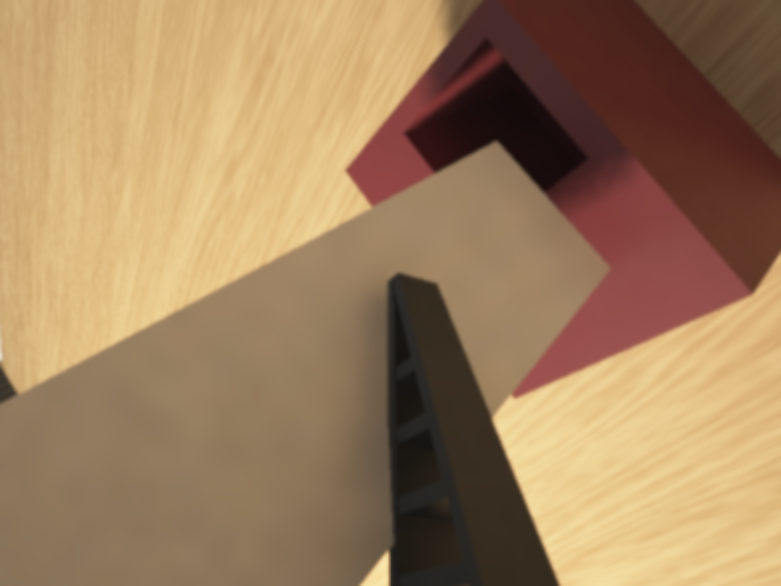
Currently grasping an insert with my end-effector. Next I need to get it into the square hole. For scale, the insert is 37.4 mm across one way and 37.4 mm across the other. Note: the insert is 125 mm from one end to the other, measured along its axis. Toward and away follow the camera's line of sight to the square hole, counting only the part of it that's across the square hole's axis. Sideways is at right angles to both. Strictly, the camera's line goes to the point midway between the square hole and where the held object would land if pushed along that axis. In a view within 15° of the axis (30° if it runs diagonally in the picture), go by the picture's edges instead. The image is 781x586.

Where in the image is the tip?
(495, 248)
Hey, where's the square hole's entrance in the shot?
(485, 144)
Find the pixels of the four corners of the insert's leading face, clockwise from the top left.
(402, 231), (496, 141), (610, 268), (494, 342)
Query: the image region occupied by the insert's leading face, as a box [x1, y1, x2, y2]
[402, 141, 610, 342]
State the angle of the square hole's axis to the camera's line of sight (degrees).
35
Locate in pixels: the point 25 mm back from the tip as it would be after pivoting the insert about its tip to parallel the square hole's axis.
(435, 289)
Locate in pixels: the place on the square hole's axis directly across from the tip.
(454, 159)
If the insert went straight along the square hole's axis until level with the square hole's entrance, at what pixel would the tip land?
(524, 228)
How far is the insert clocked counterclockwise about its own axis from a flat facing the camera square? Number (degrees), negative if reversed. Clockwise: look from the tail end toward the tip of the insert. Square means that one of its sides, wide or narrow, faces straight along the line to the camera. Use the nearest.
-1
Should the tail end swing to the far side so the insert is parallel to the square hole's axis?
Yes
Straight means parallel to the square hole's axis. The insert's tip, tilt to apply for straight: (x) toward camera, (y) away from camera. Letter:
x
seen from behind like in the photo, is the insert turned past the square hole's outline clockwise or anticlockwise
anticlockwise
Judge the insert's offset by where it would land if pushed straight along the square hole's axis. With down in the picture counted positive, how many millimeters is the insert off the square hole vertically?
23.6 mm
